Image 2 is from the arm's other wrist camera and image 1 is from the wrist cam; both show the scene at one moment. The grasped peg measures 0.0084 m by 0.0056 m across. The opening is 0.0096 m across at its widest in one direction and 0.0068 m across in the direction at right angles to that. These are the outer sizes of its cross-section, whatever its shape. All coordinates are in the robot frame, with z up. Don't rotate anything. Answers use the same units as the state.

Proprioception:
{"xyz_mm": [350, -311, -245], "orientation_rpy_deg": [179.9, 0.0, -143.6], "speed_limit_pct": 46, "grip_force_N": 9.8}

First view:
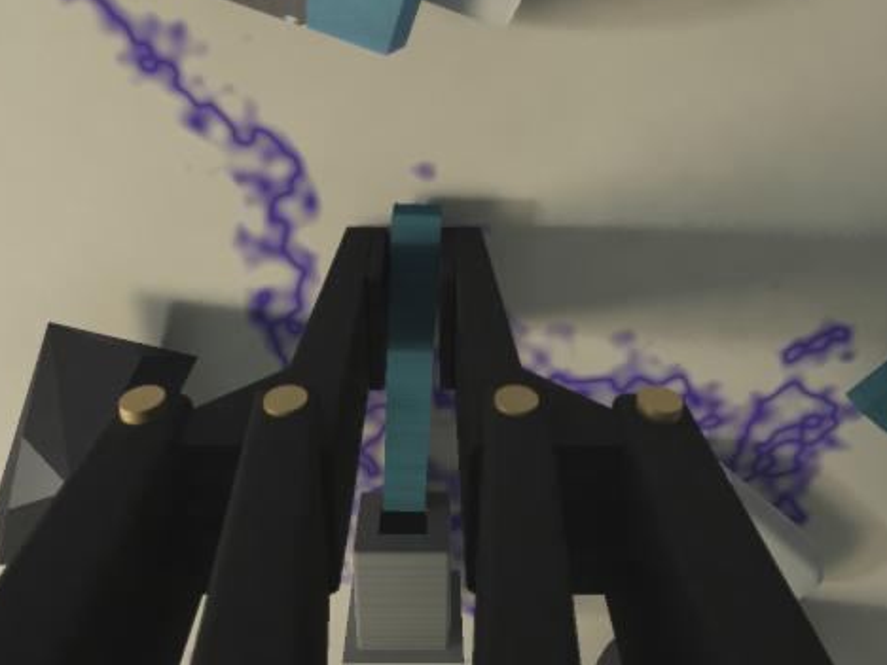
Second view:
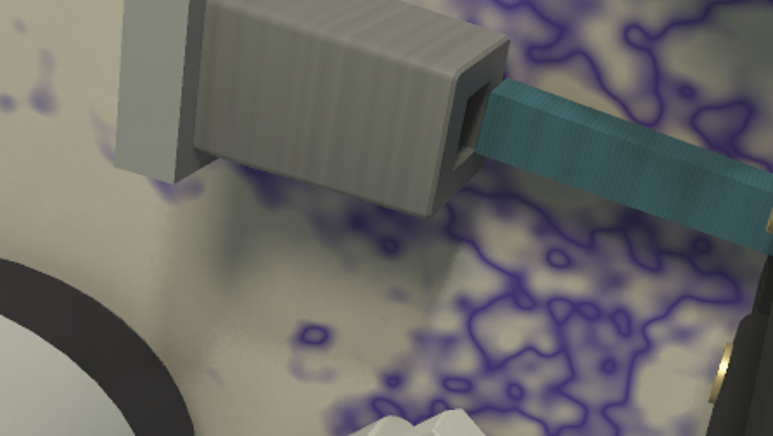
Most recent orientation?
[179.9, 0.0, -143.6]

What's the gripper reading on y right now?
-311

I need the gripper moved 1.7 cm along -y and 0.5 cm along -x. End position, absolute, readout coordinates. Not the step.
[345, -328, -245]
